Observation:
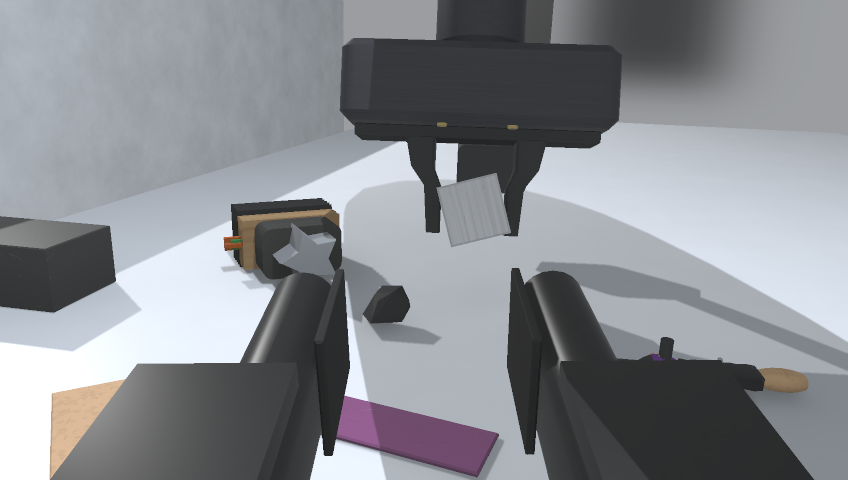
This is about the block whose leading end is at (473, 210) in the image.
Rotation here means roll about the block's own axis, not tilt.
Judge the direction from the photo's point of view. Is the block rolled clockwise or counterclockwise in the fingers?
Counterclockwise
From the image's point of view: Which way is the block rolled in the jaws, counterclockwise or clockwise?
Counterclockwise
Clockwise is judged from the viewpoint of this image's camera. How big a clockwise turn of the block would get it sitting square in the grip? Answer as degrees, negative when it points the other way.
16.4
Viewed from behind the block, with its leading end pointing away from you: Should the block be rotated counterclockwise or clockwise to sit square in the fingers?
Counterclockwise
